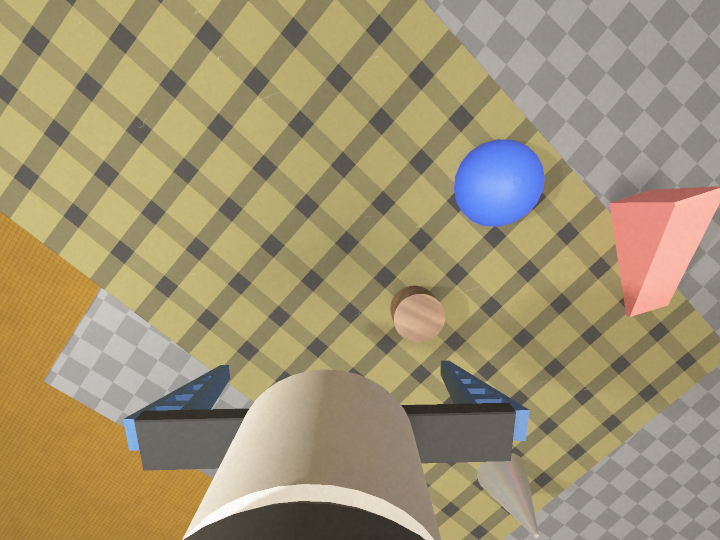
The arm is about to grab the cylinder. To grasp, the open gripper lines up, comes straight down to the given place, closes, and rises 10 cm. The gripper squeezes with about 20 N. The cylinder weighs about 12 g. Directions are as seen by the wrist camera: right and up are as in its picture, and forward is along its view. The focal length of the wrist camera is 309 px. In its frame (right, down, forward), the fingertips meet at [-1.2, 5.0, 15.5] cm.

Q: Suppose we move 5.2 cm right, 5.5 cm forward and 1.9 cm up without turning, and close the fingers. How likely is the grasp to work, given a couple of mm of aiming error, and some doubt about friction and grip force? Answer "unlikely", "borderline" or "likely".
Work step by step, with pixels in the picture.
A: Open fingertips: [341, 317] and [495, 314]
Their height above the table: 1.7 cm
Way in: clear.
The fingers overlap it by 0.4 cm from their tips.
Width at the pads: 3.4 cm
Once gripped, the pads press on it head-on.
Weight: about 12 g
Center of mass: [416, 313], 0.1 cm horizontally from the middle of where it's gripped
The pads can hold that.
Answer: likely

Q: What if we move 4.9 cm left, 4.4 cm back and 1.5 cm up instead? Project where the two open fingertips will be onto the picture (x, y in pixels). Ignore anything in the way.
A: [39, 370] and [337, 364]

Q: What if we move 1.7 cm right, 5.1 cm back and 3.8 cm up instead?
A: [216, 308] and [529, 303]

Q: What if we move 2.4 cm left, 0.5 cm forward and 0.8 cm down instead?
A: [187, 383] and [391, 379]
